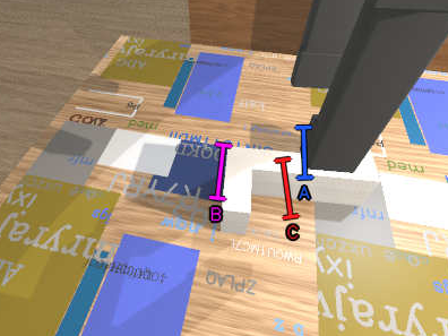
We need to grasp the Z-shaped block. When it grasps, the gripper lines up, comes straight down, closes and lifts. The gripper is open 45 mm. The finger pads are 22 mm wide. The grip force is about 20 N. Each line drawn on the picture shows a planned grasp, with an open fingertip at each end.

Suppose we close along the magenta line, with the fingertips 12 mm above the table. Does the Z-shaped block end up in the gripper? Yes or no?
No
